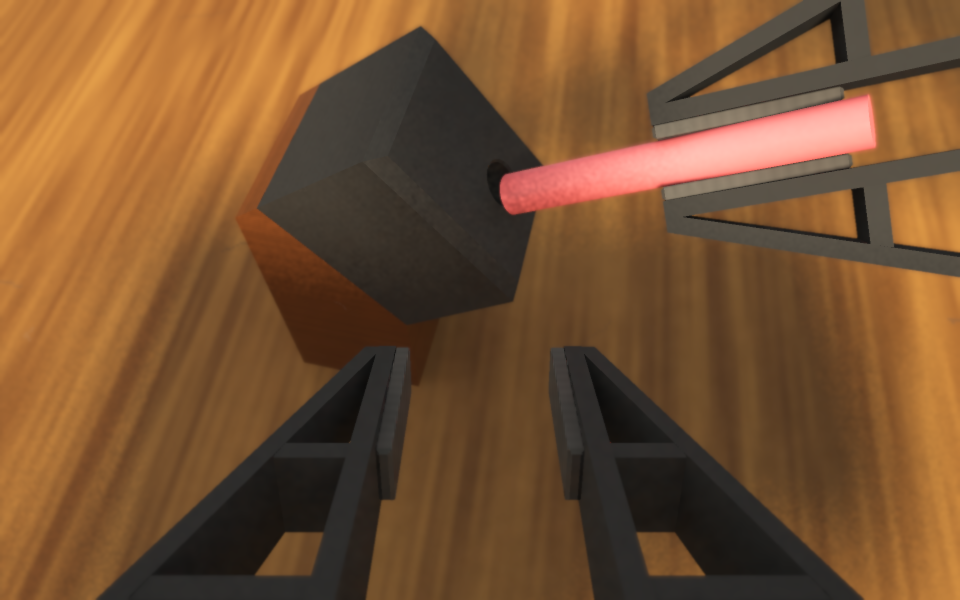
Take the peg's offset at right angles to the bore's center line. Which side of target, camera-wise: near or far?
Near.
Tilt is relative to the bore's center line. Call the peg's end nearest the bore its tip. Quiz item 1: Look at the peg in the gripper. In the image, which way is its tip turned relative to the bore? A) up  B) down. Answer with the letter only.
A
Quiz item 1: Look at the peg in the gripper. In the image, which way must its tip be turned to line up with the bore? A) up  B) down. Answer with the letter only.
B
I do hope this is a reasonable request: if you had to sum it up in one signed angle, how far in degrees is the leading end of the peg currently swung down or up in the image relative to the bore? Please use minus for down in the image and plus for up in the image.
+6.2°
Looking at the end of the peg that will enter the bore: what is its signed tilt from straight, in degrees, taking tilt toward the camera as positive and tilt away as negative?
3.7°
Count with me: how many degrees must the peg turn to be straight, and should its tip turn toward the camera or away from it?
3.7 degrees, away from the camera.
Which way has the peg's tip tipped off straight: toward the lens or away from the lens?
Toward the lens, by 3.7°.
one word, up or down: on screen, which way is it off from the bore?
down
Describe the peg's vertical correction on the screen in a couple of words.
Move it up
